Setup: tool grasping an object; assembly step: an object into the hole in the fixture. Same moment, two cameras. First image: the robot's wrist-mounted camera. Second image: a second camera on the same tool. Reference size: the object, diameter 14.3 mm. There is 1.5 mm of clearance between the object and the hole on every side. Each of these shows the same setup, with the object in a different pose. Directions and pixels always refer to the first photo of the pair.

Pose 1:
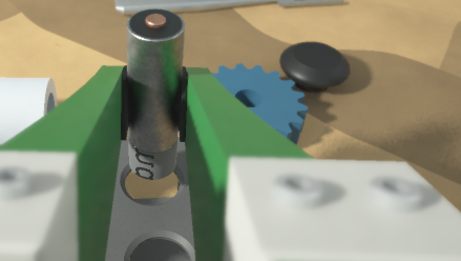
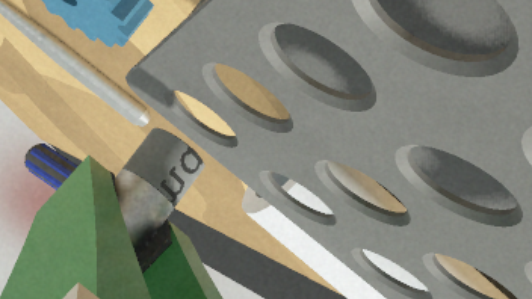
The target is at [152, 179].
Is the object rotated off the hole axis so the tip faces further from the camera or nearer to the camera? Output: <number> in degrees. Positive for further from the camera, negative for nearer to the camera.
0
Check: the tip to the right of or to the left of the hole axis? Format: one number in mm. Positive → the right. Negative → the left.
0.0
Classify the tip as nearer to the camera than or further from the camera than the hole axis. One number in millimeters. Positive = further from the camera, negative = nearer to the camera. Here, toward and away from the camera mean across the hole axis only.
0.0
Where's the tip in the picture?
[152, 162]

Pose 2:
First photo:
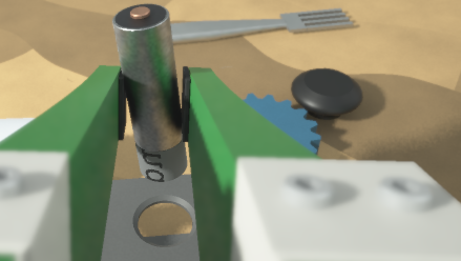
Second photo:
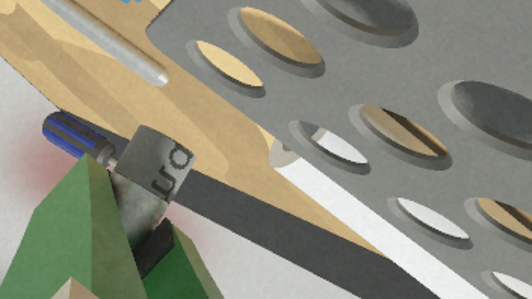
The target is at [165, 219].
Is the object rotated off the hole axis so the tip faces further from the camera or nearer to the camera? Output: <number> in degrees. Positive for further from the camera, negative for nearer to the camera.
-4
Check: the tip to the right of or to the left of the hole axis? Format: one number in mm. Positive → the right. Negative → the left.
0.1
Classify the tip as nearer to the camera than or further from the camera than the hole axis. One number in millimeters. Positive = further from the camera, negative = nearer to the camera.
5.1
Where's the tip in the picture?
[163, 165]

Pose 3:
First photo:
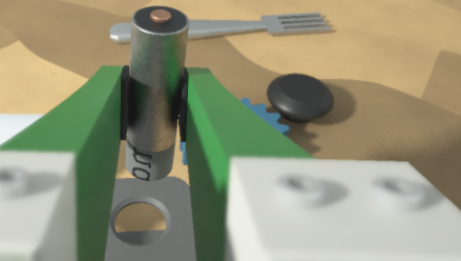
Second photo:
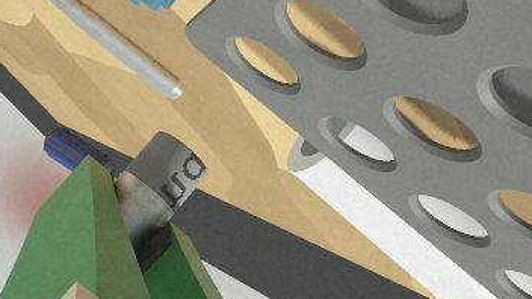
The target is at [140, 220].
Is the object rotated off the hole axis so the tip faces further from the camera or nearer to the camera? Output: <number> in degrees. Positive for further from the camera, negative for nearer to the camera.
-3
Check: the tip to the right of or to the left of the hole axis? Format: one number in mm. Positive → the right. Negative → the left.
2.6
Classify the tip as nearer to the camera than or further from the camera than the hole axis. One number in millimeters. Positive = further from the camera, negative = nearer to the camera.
0.4
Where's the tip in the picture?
[149, 164]

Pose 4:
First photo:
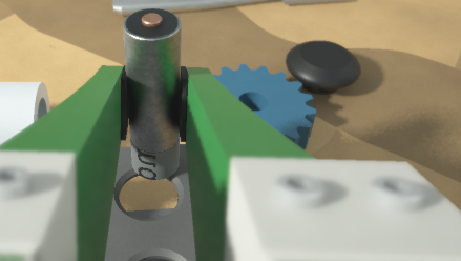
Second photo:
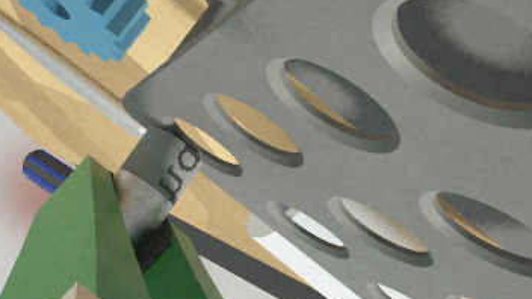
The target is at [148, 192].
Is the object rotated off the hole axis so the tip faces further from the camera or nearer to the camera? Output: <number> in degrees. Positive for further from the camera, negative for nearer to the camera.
0
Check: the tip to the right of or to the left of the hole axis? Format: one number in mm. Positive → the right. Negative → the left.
2.0
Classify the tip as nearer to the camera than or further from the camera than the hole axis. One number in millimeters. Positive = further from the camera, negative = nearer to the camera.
11.0
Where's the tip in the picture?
[155, 162]

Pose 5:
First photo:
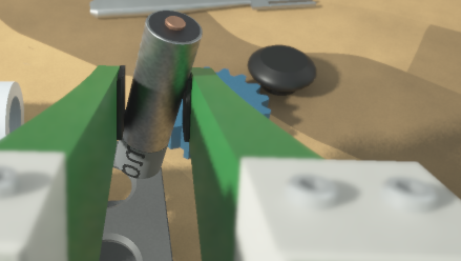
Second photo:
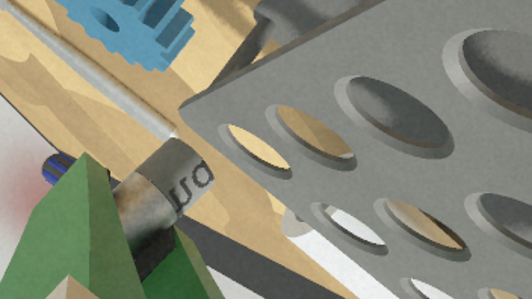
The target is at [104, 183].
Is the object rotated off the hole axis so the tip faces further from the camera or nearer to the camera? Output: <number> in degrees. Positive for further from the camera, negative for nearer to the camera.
1
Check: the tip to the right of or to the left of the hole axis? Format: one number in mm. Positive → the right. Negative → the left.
10.6
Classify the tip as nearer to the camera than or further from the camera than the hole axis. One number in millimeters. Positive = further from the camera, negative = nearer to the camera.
-1.2
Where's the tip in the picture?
[138, 161]
